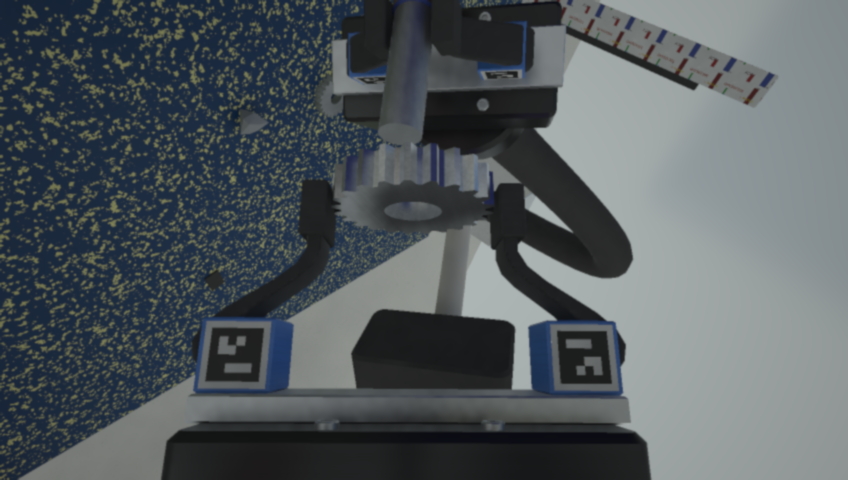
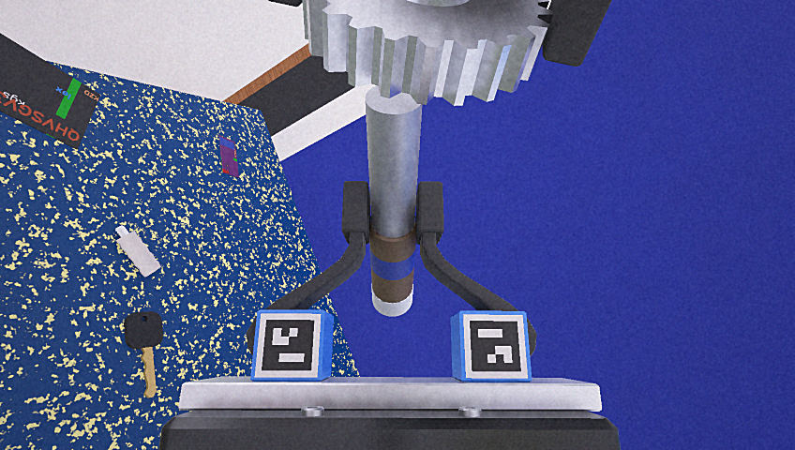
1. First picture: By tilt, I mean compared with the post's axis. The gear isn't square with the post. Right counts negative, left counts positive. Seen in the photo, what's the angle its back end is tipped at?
-5°
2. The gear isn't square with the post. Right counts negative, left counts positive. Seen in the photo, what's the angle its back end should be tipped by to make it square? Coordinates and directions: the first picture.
5°
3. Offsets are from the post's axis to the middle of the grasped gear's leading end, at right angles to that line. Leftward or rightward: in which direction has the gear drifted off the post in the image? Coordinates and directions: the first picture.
Rightward
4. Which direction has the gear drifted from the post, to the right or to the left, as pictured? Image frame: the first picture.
It has drifted to the right.
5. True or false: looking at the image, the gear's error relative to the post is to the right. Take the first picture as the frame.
True
